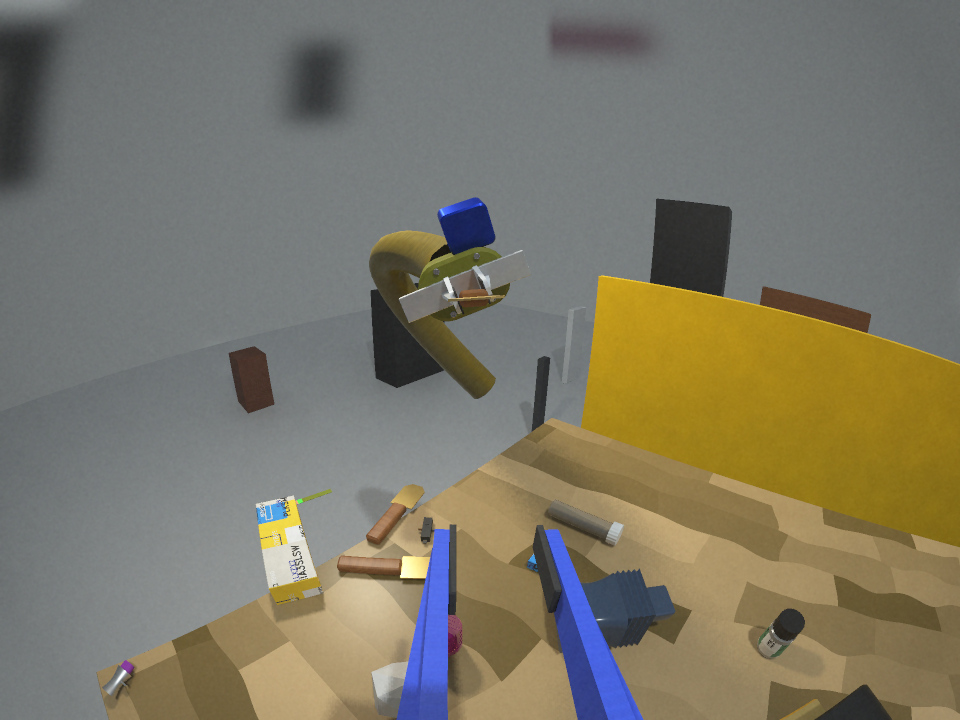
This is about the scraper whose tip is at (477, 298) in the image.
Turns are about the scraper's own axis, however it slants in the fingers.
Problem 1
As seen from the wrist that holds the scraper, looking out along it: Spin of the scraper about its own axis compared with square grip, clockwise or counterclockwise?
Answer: Counterclockwise
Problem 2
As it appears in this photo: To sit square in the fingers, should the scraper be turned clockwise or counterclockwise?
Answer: Counterclockwise
